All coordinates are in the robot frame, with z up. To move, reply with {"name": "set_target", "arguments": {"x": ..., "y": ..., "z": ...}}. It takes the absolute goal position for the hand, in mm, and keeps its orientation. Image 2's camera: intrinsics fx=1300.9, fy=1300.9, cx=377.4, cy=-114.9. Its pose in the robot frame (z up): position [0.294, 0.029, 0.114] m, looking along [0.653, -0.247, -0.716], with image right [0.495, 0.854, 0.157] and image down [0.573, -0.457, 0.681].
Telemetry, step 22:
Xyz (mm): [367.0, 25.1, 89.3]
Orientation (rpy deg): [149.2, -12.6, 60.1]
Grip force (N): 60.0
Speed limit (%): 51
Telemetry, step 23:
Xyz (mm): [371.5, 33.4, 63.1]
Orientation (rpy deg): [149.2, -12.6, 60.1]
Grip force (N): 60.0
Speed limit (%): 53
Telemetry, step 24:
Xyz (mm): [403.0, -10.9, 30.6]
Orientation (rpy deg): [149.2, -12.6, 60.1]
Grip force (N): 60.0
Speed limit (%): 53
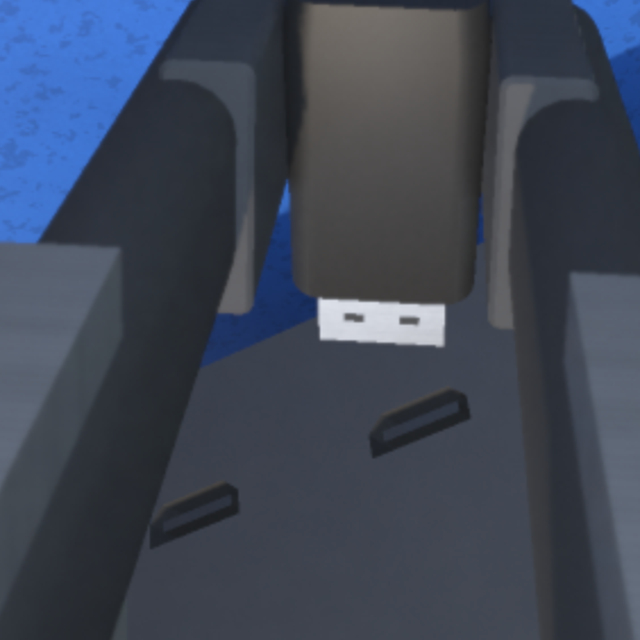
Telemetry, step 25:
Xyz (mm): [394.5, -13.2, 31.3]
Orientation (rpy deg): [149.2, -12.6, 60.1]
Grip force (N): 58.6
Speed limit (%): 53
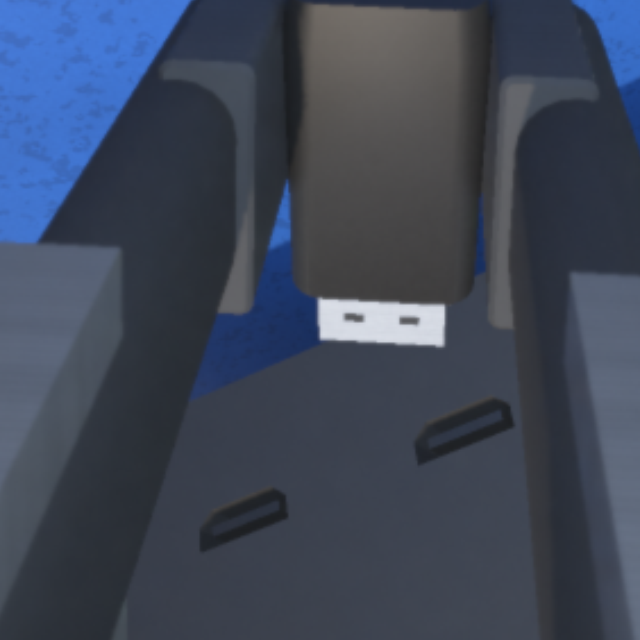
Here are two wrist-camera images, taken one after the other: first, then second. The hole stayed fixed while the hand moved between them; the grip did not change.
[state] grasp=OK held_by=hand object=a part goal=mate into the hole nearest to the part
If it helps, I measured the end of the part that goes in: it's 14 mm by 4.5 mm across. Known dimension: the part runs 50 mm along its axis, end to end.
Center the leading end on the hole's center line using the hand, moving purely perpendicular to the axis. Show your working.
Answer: Now at [394.5, -13.2, 31.3]
Move by [0.0, -6.5, -0.7]
x: 394.5 + 0.0 = 394.5
y: -13.2 - 6.5 = -19.7
z: 31.3 - 0.7 = 30.6
Final answer: {"name": "set_target", "arguments": {"x": 394.5, "y": -19.7, "z": 30.6}}
